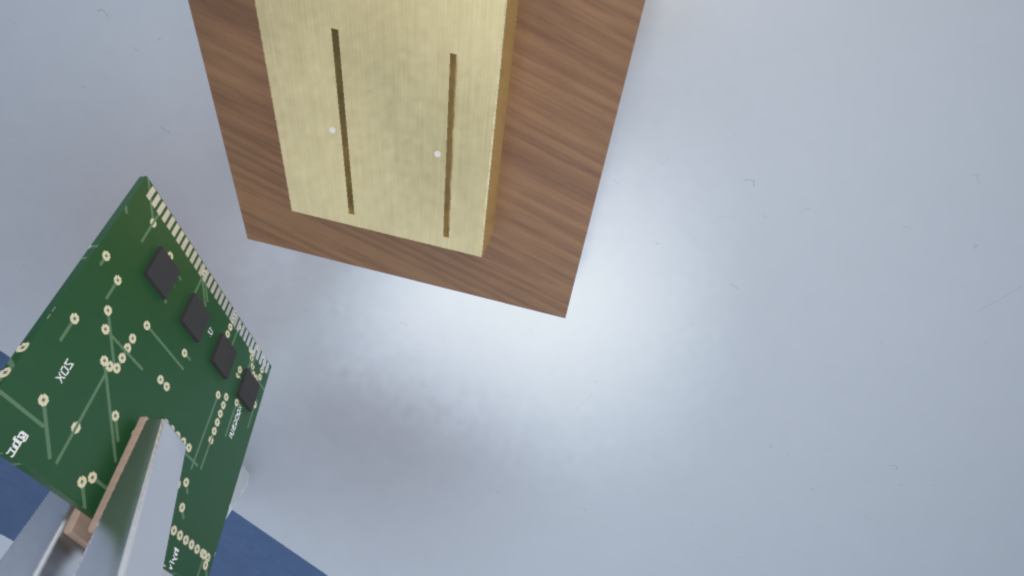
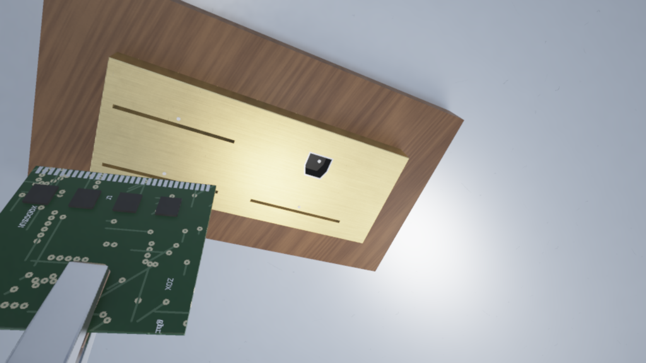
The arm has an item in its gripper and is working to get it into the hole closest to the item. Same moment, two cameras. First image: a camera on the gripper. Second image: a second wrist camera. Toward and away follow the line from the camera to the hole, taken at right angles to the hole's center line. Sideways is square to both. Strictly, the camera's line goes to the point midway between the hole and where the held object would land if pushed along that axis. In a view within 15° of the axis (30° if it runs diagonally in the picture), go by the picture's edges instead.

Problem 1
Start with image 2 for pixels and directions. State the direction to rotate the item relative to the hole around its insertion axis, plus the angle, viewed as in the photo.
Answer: clockwise, 13°

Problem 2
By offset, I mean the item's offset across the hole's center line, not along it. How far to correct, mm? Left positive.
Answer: -8 mm

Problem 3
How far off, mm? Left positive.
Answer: 8 mm

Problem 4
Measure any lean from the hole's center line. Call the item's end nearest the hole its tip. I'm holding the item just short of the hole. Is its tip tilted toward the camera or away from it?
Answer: Toward the camera.

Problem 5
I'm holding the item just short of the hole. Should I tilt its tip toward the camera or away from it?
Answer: Away from the camera.

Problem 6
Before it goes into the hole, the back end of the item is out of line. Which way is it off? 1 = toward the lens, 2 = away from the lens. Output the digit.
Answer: 2

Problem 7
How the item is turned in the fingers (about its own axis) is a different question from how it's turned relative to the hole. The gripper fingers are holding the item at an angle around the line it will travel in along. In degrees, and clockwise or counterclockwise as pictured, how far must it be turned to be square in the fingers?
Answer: 5 degrees, clockwise
